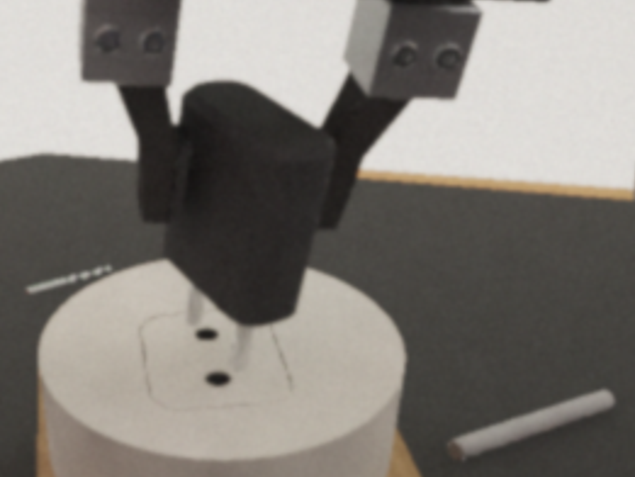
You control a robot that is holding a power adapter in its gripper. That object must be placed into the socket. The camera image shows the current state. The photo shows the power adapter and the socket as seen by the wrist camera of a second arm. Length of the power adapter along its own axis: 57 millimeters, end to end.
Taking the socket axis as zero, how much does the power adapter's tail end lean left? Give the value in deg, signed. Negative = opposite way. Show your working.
Tip at x=214, y=344
50 mm back along its center line: x=250, y=144
If it were straight, that would be at x=217, y=139
The difference has a component of 33.7 px right
At about 5.0 px/mm, that's 33.7 / 5.0 = 6.7 mm
Its tail end leans asin(6.7 / 50) = 8° that way, so its tip points left
Answer: -8

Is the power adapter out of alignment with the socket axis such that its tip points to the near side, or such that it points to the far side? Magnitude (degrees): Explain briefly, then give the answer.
If it were straight, the power adapter would be seen about 56° from end-on
It's seen about 55° from end-on
Its tail end leans 56 - 55 = 1° to the near side, so its tip points to the far side
Answer: Far side, 1°

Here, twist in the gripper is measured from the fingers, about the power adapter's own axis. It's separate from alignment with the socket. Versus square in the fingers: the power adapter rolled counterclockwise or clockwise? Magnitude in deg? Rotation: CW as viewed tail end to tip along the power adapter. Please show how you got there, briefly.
Across its tip, its midline runs from x=206, y=346 to x=221, y=342
Square in the fingers, that would run from x=205, y=343 to x=223, y=344
So it's rolled about 25° counterclockwise
Answer: Counterclockwise, 25°

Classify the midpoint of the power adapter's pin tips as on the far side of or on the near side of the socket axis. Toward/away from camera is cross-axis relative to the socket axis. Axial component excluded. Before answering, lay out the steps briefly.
Tip at x=214, y=344, socket at x=212, y=355
Gap along the axis ≈ 5.2 mm
Pushed straight in, it lands at x=214, y=362
Its miss has a component of 6.4 px to the near side
Scale that way ≈ 2.38 px/mm
Offset = 6.4 / 2.38 = 2.7 mm
Answer: Near side

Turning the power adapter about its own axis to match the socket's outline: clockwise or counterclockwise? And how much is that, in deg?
Clockwise, 25°

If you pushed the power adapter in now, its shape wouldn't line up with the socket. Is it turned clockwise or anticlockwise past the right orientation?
It's turned anticlockwise past it.
